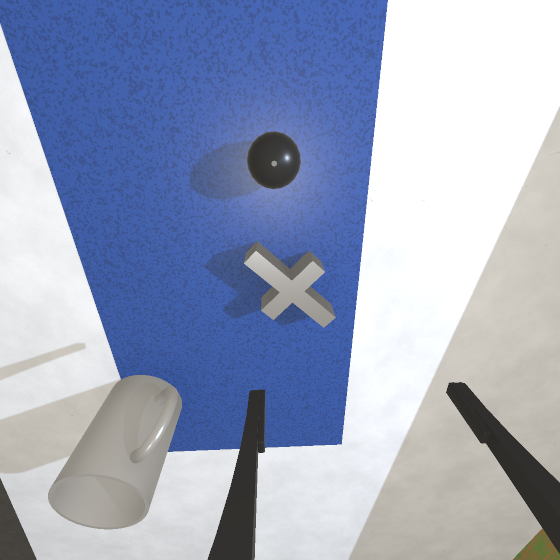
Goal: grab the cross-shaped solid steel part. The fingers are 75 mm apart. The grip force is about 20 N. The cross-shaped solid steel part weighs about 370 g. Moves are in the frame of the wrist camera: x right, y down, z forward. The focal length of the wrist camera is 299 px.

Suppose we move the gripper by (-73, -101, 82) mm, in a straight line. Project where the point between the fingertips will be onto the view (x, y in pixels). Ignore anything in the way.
(219, 198)

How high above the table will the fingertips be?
31 mm

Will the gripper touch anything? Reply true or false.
false
